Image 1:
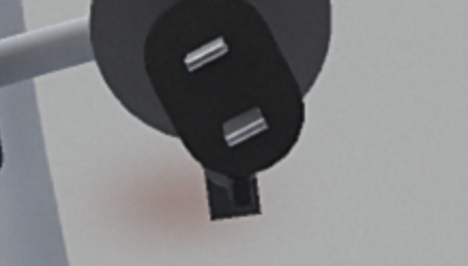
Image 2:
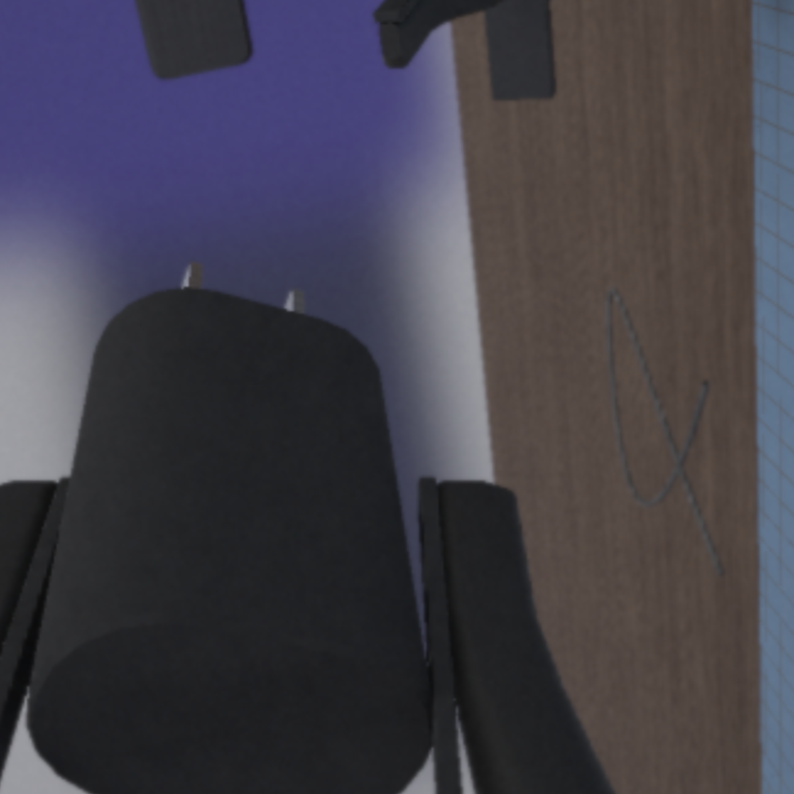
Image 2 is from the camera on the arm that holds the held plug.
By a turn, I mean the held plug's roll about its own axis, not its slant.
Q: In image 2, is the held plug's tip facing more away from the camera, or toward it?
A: away
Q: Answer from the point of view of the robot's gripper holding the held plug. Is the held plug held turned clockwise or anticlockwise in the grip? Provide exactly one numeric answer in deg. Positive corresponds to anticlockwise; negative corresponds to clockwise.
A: -20
